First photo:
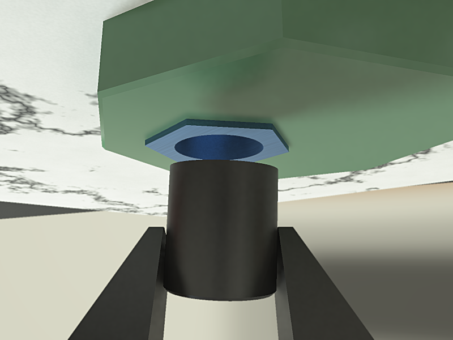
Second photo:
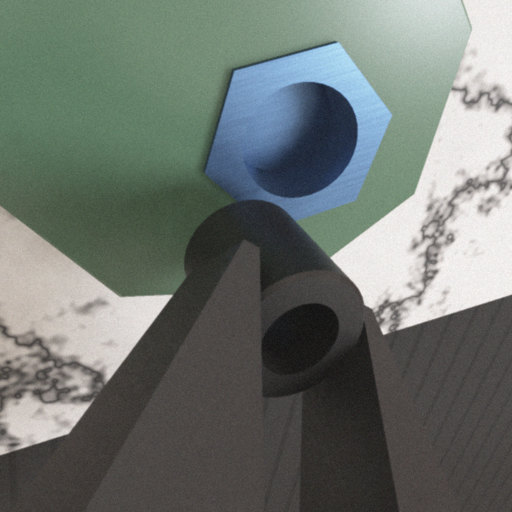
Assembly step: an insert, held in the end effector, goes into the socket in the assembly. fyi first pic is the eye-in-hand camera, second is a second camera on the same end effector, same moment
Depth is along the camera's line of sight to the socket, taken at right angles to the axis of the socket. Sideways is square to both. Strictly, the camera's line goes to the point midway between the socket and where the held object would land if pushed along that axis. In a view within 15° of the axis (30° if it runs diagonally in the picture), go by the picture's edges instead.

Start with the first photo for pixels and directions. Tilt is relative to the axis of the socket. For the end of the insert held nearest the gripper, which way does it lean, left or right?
left
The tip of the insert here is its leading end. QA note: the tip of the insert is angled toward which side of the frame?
Right
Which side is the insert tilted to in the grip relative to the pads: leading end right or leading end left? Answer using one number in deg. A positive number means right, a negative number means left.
2
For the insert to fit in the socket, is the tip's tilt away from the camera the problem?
No
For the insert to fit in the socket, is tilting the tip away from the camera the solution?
Yes
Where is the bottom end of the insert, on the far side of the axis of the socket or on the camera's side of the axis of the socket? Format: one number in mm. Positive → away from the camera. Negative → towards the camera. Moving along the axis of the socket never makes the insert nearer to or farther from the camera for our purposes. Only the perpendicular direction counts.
-26
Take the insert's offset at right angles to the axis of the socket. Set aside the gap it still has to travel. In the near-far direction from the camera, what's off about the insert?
It's too near the camera.
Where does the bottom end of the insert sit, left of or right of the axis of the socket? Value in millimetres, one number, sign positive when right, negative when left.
1
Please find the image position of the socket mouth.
[219, 148]
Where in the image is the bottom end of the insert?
[224, 169]
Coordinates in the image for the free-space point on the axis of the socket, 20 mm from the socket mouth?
[218, 211]
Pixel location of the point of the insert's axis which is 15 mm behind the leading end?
[221, 231]
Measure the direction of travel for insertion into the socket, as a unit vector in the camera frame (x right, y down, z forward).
[0.00, -0.97, 0.23]
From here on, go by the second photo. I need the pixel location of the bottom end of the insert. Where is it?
[244, 254]
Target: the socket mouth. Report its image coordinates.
[302, 143]
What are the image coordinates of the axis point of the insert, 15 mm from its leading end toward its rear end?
[270, 294]
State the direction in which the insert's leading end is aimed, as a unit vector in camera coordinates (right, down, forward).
[-0.40, -0.40, 0.82]
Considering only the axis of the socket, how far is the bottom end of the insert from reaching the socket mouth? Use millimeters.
13 mm
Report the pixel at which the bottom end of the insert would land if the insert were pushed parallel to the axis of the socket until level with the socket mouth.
[230, 224]
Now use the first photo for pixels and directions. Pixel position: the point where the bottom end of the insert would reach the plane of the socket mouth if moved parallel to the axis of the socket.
[223, 119]
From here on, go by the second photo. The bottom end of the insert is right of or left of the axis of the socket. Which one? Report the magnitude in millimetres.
25 mm left
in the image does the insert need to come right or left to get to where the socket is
right
